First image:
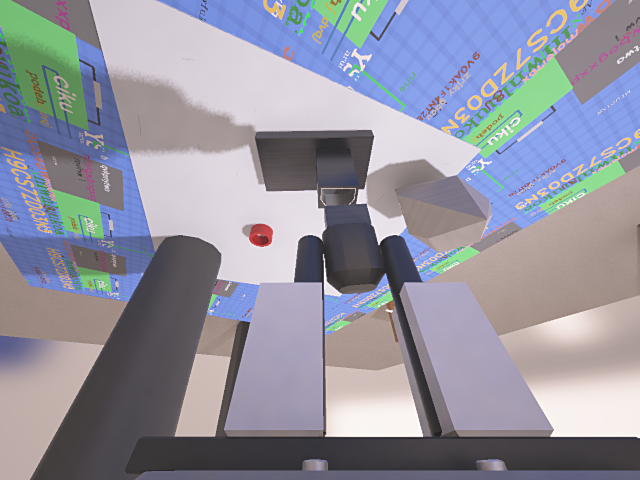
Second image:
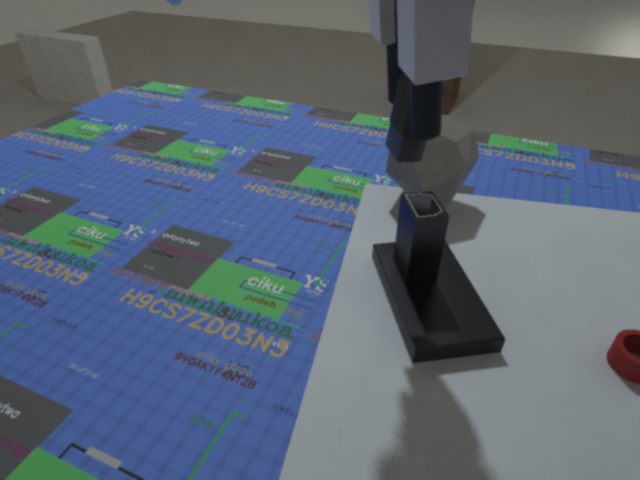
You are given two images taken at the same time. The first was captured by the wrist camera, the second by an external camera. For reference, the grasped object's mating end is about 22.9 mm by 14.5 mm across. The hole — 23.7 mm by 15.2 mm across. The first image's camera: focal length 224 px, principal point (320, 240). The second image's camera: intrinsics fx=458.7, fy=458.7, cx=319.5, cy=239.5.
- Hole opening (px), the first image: (337, 197)
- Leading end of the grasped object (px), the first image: (344, 212)
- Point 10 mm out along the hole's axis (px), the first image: (339, 206)
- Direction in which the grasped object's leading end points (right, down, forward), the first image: [-0.09, -0.85, 0.52]
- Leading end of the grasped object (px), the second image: (403, 153)
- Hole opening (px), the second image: (424, 204)
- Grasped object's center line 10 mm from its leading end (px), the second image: (408, 136)
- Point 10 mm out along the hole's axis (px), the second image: (426, 189)
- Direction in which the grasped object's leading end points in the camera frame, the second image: [-0.14, 0.83, 0.54]
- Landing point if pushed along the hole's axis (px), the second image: (397, 207)
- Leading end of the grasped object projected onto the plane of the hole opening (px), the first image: (338, 177)
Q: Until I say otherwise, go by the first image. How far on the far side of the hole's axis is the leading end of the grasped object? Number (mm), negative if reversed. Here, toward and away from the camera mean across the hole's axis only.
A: -16.3
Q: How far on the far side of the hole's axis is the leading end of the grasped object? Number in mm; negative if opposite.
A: -16.3
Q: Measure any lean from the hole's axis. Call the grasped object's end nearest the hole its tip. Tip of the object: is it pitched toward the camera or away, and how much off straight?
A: Toward, 9°
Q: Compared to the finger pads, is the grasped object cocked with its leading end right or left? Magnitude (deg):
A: 5° left
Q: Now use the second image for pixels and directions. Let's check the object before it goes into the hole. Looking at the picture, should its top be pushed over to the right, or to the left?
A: Left
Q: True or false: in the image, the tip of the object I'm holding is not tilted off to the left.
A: False
